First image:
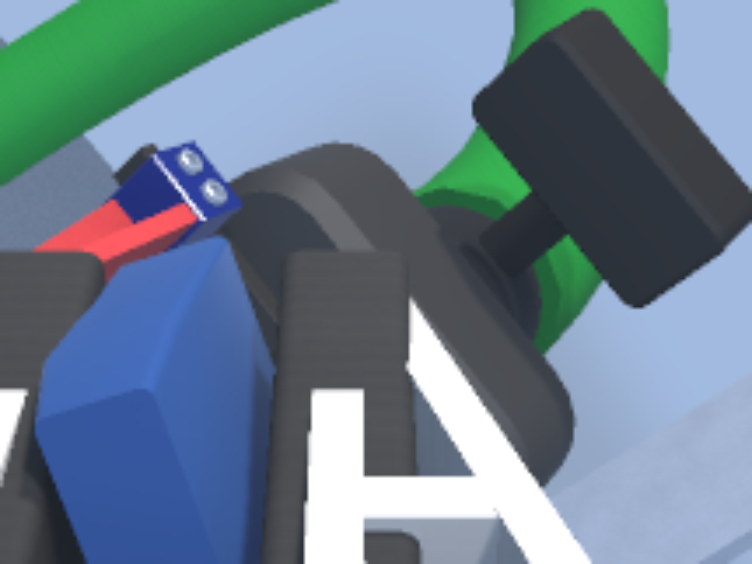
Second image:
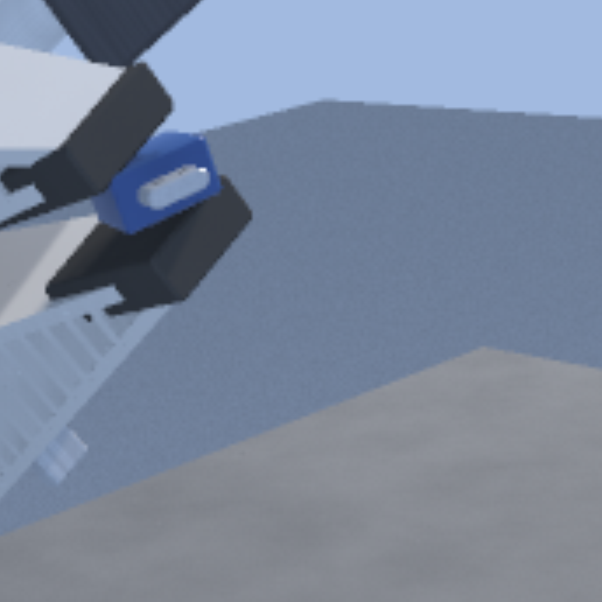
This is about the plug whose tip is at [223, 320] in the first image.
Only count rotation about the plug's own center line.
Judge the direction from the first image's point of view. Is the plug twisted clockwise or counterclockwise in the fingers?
counterclockwise
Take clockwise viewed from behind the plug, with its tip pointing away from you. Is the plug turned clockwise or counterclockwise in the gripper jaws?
counterclockwise
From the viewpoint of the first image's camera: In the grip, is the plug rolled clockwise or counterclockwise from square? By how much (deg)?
19° counterclockwise
